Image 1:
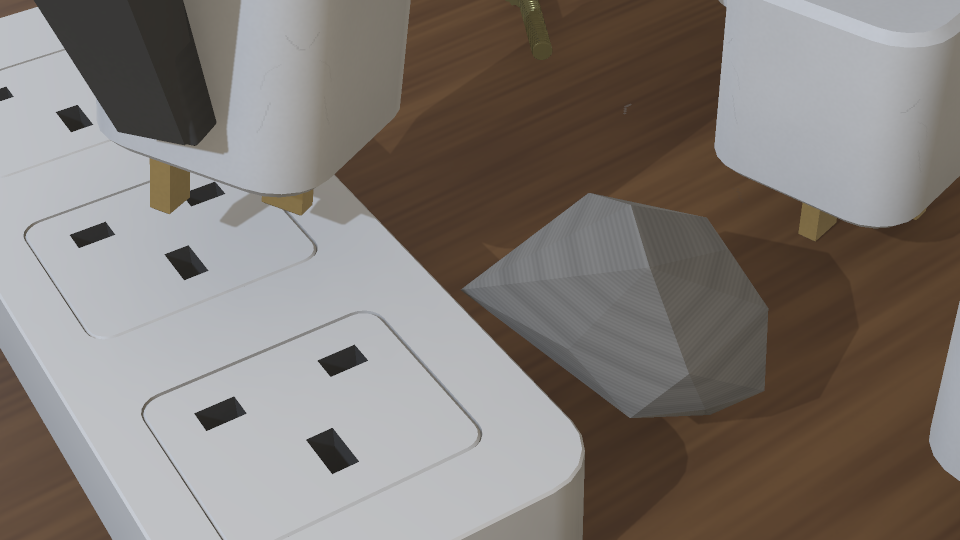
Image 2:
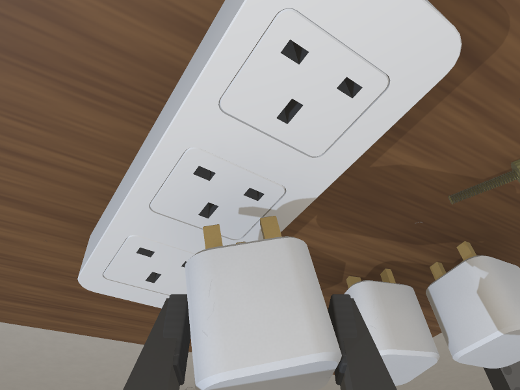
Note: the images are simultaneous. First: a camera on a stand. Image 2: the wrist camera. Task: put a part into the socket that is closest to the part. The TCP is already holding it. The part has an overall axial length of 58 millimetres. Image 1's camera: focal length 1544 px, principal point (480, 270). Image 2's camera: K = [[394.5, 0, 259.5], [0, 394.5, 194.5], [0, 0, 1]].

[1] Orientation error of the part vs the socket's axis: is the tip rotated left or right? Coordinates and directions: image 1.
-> Left
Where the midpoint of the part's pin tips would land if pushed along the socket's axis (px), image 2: (239, 220)
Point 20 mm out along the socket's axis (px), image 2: (217, 239)
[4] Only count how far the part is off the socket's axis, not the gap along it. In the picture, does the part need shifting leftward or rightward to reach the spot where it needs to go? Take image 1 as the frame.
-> It needs shifting leftward.
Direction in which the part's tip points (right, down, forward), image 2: [-0.19, -0.76, 0.62]
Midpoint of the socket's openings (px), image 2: (217, 199)
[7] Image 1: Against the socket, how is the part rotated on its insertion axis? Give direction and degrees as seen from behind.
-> Anticlockwise 34°
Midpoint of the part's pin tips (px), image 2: (240, 236)
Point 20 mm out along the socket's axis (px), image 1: (151, 149)
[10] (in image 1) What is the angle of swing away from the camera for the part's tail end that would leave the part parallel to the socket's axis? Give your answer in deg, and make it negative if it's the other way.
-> -2
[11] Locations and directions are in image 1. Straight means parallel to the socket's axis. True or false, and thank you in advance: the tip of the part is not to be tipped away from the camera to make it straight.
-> False
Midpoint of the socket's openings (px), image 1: (169, 240)
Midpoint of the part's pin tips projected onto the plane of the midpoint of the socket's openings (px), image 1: (255, 231)
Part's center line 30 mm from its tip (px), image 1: (255, 41)
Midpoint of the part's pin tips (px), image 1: (250, 192)
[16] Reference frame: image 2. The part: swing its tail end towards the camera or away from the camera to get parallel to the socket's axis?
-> Towards
